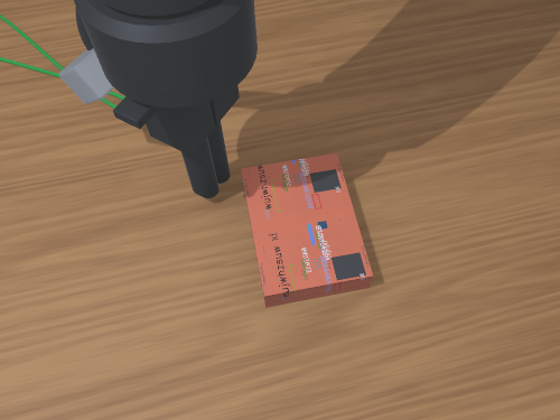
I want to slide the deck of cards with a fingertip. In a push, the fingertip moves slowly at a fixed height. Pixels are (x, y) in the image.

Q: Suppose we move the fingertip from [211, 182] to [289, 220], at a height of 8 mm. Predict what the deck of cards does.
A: It slides, and turns clockwise by about 25° (seen from above).
